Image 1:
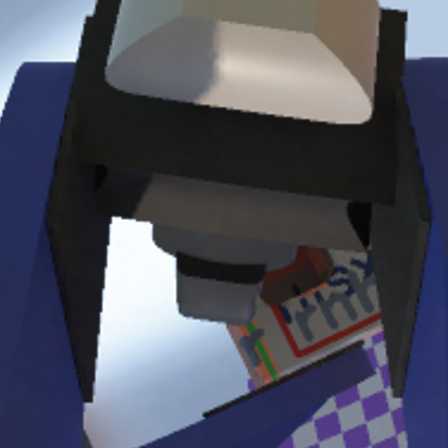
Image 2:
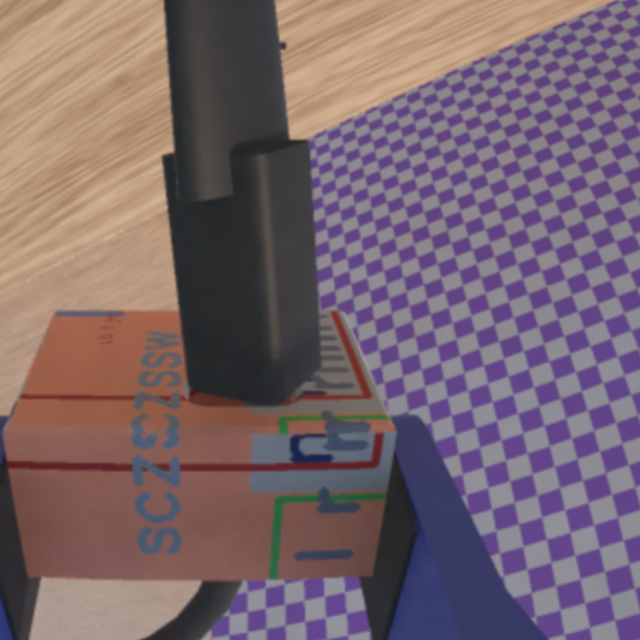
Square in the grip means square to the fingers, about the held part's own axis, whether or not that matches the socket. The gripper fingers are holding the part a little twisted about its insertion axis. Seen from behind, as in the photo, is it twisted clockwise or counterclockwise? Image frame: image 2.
Clockwise
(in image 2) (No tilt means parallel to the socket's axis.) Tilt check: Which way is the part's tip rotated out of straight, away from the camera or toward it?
The tip is rotated 3.7° toward the camera.
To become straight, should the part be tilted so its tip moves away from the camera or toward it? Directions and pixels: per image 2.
It should be tilted so its tip moves away from the camera.
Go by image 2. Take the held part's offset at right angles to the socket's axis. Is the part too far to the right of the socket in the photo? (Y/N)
Y
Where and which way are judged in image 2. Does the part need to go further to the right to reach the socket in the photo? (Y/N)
N
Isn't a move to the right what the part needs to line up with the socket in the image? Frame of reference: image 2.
No
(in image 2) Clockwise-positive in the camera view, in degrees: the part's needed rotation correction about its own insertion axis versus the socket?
-33.0°
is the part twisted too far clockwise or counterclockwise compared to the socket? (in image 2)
clockwise
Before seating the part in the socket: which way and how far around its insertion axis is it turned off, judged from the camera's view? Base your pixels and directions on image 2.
clockwise 33.0°
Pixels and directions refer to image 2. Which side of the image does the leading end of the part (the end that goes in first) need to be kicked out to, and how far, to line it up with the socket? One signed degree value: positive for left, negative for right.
6.0°
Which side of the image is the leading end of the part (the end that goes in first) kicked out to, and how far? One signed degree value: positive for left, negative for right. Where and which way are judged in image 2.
-6.0°
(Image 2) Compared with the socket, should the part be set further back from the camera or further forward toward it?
Further back
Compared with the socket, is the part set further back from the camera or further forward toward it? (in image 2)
Further forward
